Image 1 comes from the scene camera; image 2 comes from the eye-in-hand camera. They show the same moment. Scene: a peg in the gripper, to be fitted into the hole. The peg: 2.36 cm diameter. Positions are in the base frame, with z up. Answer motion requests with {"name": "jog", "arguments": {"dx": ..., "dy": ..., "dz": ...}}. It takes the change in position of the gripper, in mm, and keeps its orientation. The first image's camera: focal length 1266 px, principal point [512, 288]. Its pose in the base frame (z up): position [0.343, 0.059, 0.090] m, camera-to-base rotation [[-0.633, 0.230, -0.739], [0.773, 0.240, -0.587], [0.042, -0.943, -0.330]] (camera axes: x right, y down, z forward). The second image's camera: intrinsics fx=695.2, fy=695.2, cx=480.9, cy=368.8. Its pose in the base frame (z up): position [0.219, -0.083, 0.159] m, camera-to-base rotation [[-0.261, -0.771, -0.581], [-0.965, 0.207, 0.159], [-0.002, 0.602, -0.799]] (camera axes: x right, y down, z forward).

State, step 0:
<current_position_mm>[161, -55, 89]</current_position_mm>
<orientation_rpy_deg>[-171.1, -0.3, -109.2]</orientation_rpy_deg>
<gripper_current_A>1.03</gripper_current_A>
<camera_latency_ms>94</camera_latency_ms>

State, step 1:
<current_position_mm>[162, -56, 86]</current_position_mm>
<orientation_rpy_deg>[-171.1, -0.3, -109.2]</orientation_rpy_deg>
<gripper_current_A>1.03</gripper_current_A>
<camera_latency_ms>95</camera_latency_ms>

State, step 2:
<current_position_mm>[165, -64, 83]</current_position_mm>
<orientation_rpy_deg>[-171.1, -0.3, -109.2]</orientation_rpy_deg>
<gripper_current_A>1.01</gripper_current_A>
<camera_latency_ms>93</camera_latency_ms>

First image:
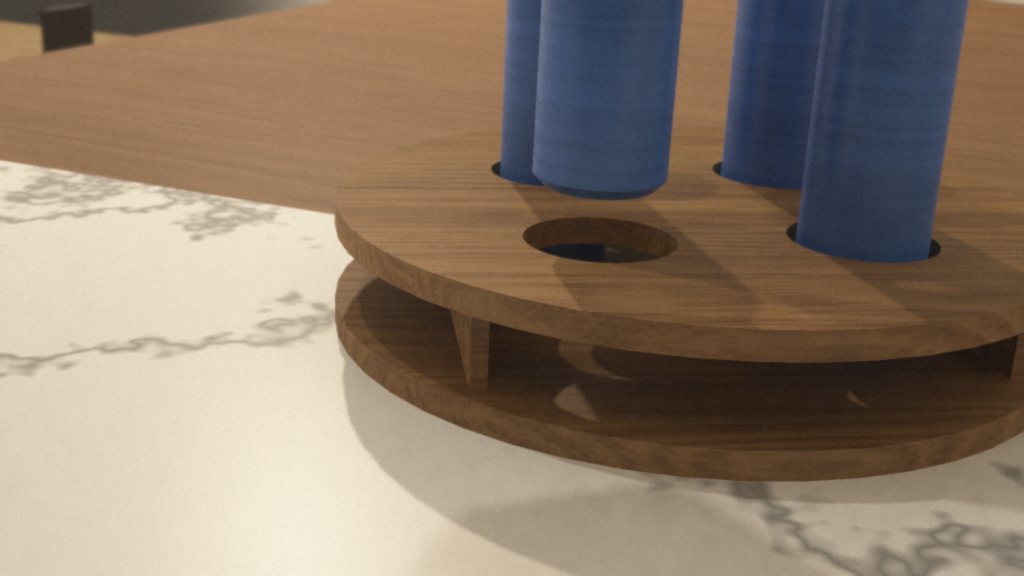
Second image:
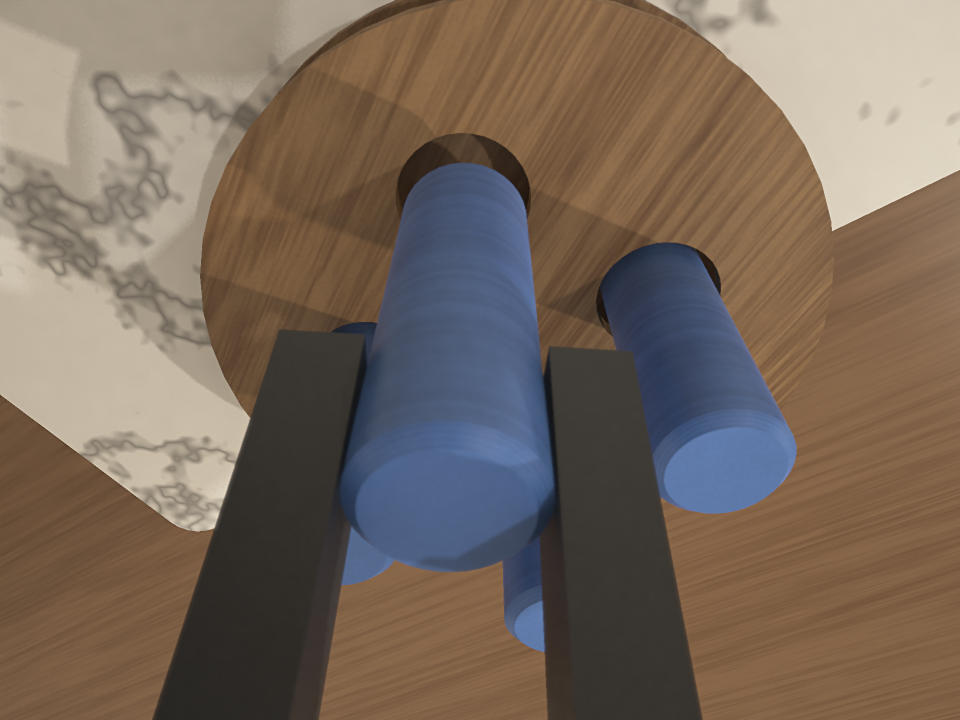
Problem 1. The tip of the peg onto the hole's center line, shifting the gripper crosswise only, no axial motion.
{"name": "jog", "arguments": {"dx": 0, "dy": 1, "dz": 0}}

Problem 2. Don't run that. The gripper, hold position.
{"name": "jog", "arguments": {"dx": 0, "dy": 0, "dz": 0}}

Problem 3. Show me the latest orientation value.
[-171.1, -0.3, -109.2]

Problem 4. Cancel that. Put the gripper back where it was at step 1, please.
{"name": "jog", "arguments": {"dx": -3, "dy": 8, "dz": 3}}
